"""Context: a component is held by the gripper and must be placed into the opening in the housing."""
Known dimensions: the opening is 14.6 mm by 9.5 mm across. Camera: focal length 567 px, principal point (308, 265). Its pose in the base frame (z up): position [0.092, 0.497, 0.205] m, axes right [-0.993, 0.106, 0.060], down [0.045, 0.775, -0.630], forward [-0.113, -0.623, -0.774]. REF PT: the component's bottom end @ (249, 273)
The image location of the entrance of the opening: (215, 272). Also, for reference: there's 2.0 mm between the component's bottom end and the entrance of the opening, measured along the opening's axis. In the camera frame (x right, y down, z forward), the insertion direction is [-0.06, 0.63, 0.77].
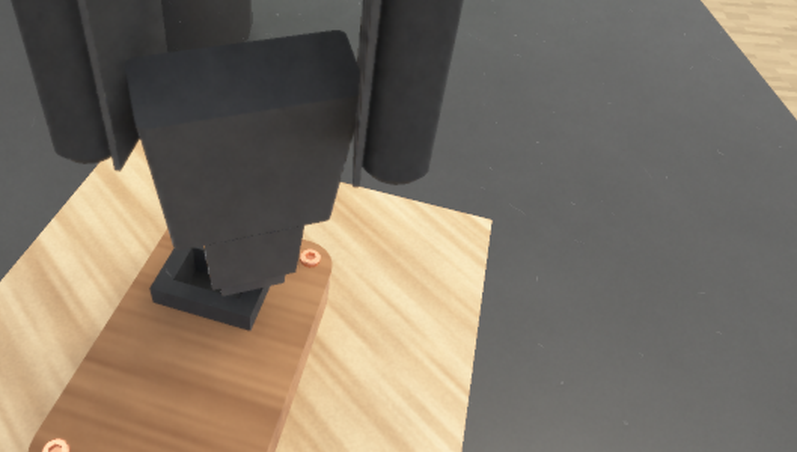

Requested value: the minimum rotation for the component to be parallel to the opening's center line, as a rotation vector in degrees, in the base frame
[17, 0, 0]
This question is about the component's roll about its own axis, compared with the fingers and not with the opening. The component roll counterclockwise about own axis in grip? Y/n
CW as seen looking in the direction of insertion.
Yes
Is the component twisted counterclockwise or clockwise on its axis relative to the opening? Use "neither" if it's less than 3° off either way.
Counterclockwise
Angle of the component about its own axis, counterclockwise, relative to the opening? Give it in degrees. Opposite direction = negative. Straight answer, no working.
+33.1
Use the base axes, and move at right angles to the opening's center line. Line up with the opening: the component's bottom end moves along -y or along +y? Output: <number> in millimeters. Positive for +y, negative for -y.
-2.3
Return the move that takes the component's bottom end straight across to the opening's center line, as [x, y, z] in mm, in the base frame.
[7.1, -2.3, 0.0]
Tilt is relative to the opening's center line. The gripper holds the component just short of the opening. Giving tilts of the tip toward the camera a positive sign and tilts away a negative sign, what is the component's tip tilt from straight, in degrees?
-16.6°
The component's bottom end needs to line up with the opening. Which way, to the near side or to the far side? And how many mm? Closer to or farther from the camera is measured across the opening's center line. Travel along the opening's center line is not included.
Far side, 2.6 mm
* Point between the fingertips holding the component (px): (250, 130)
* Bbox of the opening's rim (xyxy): [173, 247, 255, 298]
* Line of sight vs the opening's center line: 38.7°
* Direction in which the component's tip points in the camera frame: [-0.09, 0.38, 0.92]
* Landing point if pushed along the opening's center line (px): (249, 279)
